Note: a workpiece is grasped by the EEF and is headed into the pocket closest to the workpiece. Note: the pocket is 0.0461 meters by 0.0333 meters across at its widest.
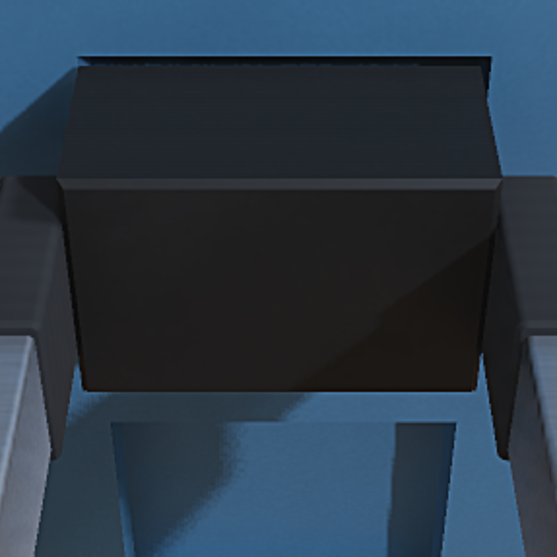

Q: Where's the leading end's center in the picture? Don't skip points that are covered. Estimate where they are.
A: x=279, y=170
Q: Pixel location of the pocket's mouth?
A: x=284, y=169
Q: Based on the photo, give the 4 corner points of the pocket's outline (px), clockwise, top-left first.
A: x=76, y=56, x=492, y=56, x=468, y=270, x=99, y=270
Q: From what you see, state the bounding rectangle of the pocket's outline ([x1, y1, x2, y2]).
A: [76, 56, 492, 270]
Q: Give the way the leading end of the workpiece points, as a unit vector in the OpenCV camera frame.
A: [0.00, -0.58, 0.81]
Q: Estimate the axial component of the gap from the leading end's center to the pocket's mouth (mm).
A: 0.2 mm
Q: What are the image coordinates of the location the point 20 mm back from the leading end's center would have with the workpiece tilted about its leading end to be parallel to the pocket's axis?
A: x=279, y=294
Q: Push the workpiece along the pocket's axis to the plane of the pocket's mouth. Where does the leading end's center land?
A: x=279, y=169
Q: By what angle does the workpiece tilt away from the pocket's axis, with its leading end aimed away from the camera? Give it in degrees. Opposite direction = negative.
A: 0
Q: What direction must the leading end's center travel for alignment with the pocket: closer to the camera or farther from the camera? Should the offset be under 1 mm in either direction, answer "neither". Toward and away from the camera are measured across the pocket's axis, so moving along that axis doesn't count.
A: neither
